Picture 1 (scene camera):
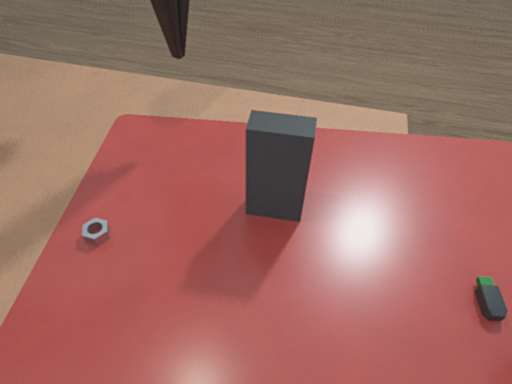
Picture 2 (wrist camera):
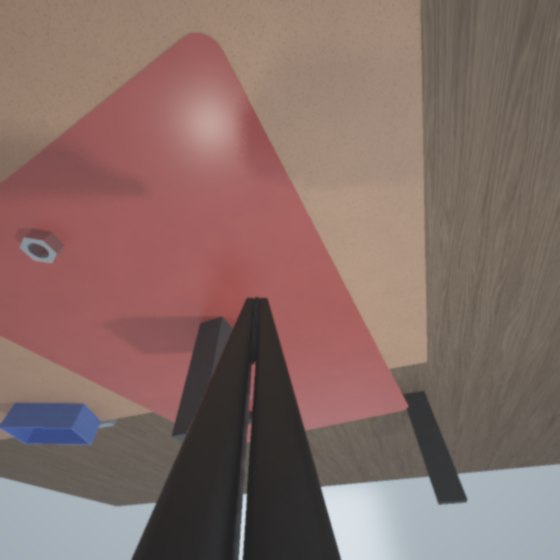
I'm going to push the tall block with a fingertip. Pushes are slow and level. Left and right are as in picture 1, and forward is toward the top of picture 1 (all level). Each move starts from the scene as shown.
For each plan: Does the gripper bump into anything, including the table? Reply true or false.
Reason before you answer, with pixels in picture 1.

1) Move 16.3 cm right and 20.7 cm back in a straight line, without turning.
Path of the gripper's tip: (178, 57) to (332, 178)
Height above the table: 11.4 cm to 11.4 cm
After 14.7 cm, a finger hits the tall block at (251, 109).
Answer: true

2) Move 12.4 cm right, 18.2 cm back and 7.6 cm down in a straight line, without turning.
Path of the gripper's tip: (178, 57) to (281, 210)
Height above the table: 11.4 cm to 3.8 cm
After 15.4 cm, a finger hits the tall block at (250, 113).
Answer: true

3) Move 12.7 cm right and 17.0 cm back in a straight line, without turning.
Path of the gripper's tip: (178, 57) to (288, 149)
Height above the table: 11.4 cm to 11.4 cm
After 14.6 cm, a finger hits the tall block at (251, 109).
Answer: true
